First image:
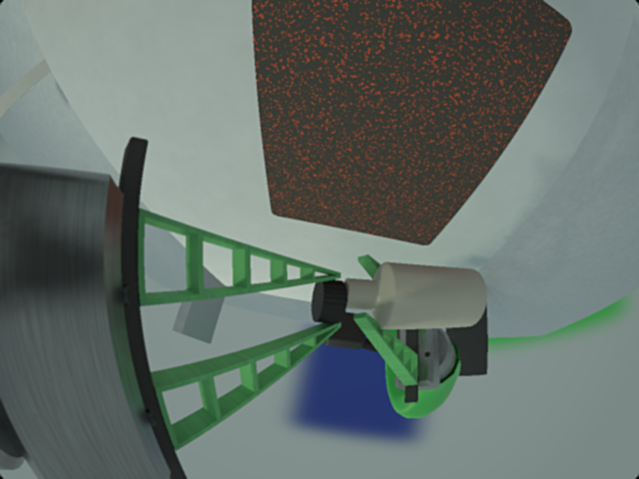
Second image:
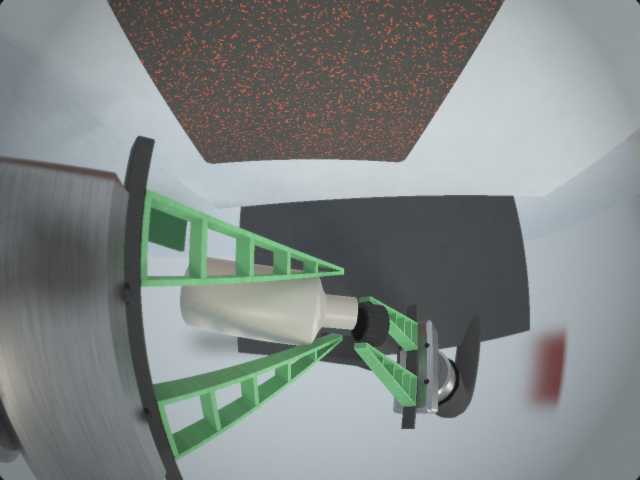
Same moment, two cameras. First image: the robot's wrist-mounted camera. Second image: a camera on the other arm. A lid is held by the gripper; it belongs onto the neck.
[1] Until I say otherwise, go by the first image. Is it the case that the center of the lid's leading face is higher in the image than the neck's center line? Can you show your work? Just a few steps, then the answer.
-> Leading end at (339, 302), neck at (345, 293)
Gap along the axis ≈ 3.9 mm
Pushed straight on, it lands at (345, 302)
Its miss has a component of 9.2 px toward the bottom of the picture
Scale that way ≈ 1.74 px/mm
Offset = 9.2 / 1.74 = 5.3 mm
Answer: No

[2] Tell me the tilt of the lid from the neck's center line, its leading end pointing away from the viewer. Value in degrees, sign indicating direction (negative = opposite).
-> +10

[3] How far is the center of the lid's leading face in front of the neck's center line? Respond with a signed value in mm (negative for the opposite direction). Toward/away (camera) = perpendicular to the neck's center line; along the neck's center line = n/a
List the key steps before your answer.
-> Leading end at (339, 302), neck at (345, 293)
Gap along the axis ≈ 3.9 mm
Pushed straight on, it lands at (345, 302)
Its miss has a component of 1.3 px toward the viewer
Scale that way ≈ 0.36 px/mm
Offset = 1.3 / 0.36 = 3.6 mm
Answer: +3.6

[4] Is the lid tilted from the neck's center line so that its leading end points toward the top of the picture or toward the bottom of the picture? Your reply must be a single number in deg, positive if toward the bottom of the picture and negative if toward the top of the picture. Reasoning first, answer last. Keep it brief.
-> Leading end at (339, 302)
10 mm back along its center line: (321, 300)
If it were straight, that would be at (321, 300)
The difference has a component of 0.5 px toward the top of the picture
At about 1.8 px/mm, that's 0.5 / 1.8 = 0.3 mm
Its back end leans asin(0.3 / 10) = 2° that way, so its leading end points toward the bottom of the picture
Answer: +2
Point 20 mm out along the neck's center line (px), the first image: (310, 290)
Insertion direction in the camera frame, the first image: [0.99, 0.10, 0.08]
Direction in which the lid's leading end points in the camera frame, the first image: [0.96, 0.16, 0.24]
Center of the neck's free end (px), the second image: (353, 313)
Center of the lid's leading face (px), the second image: (358, 324)
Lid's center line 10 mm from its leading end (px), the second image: (374, 325)
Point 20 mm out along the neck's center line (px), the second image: (387, 315)
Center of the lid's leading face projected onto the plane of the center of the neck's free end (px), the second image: (352, 323)
